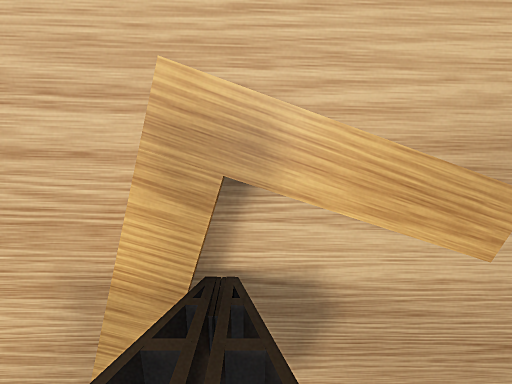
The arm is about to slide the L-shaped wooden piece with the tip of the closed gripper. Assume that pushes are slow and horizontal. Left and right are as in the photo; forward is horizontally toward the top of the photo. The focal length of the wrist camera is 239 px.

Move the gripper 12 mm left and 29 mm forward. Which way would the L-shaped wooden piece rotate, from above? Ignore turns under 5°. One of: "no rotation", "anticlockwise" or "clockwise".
clockwise

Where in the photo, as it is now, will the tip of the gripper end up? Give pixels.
(181, 218)

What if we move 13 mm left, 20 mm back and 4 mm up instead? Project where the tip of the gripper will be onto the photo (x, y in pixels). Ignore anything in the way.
(186, 349)
